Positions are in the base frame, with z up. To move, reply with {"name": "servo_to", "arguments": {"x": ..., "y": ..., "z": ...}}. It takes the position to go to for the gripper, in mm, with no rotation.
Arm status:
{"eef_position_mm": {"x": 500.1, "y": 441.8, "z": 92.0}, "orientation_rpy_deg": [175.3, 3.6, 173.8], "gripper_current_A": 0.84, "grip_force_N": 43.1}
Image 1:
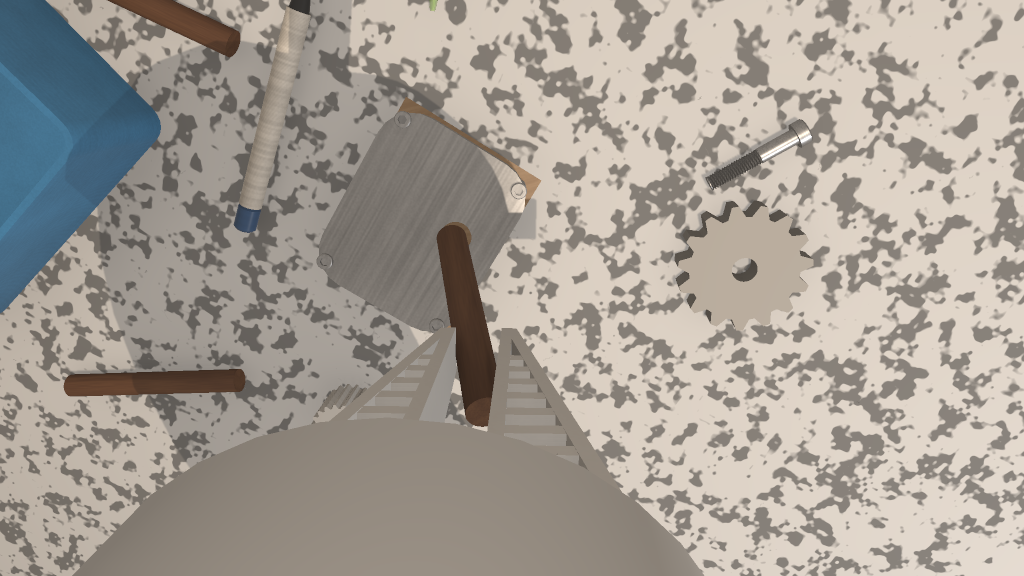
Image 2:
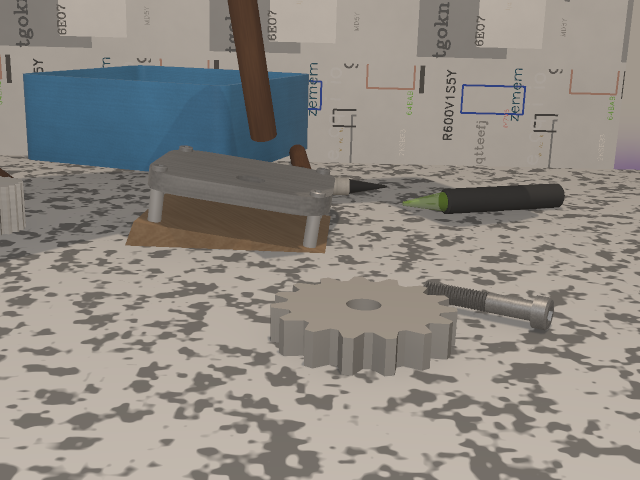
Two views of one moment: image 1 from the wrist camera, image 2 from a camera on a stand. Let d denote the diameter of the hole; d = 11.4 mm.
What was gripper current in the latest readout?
0.84 A

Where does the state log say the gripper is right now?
{"x": 500.1, "y": 441.8, "z": 92.0}
